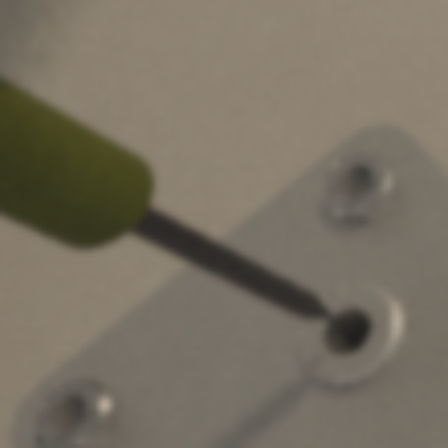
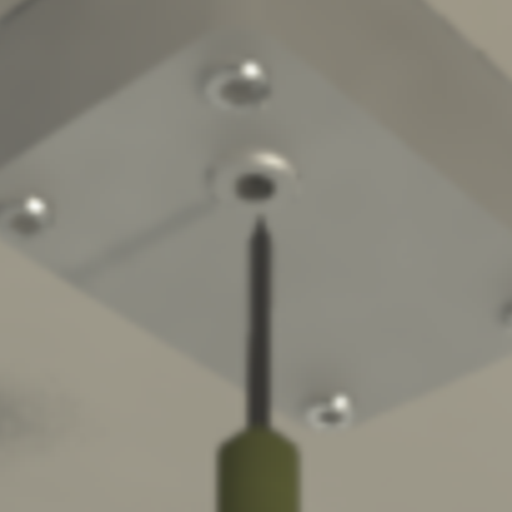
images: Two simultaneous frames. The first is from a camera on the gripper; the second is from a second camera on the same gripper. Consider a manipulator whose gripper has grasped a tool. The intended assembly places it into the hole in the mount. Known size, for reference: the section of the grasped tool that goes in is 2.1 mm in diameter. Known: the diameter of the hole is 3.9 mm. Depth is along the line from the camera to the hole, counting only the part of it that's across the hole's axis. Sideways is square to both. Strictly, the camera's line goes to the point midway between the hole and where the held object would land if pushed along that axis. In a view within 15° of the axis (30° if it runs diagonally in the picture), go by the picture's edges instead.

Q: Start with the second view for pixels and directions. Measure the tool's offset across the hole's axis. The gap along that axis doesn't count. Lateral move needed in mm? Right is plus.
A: -0.6 mm
